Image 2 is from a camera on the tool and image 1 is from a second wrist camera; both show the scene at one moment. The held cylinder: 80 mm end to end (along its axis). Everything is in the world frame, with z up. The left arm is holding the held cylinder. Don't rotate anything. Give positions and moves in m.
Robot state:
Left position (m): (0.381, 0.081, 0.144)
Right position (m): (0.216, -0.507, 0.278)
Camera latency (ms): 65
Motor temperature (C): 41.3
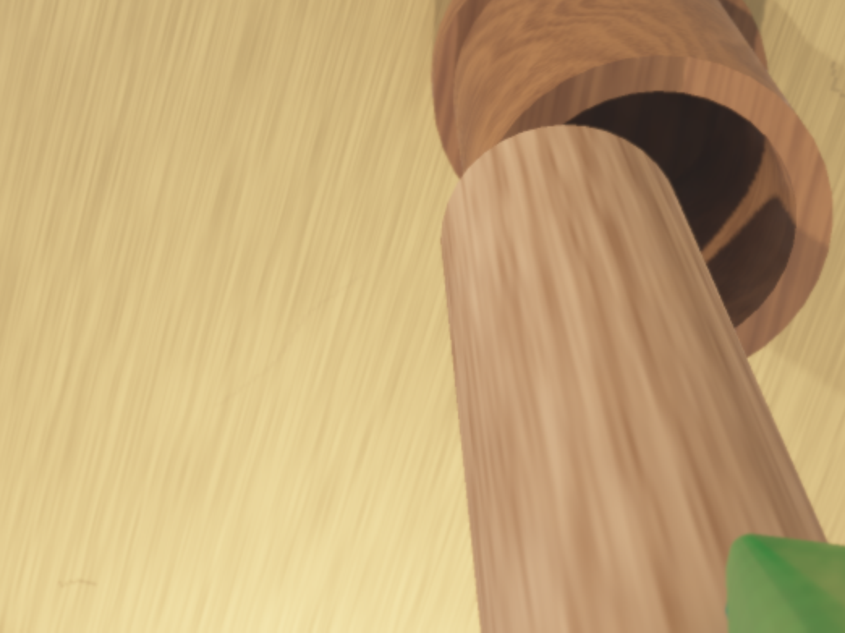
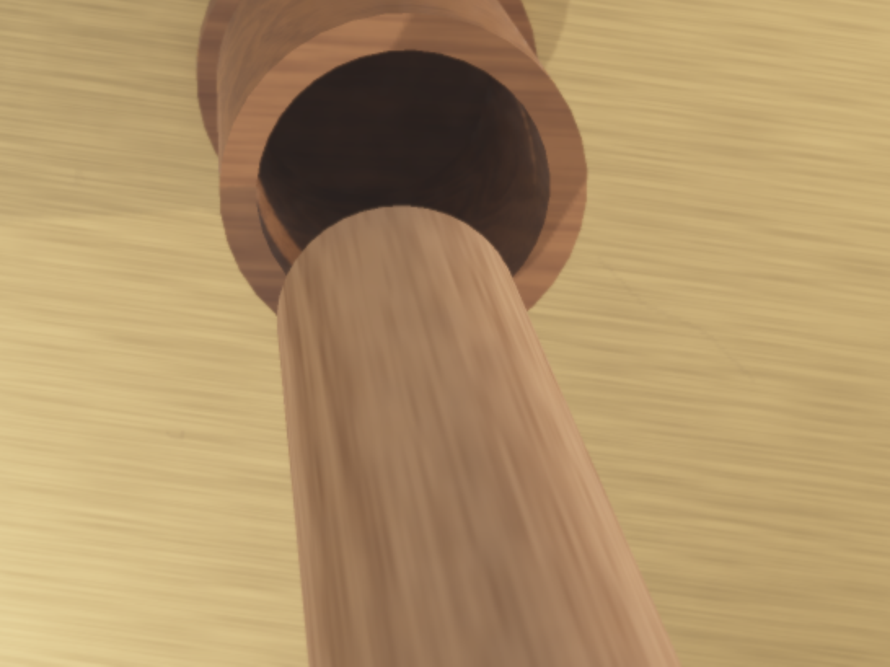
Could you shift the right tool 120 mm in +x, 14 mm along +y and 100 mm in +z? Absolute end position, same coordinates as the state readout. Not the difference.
(0.336, -0.493, 0.378)
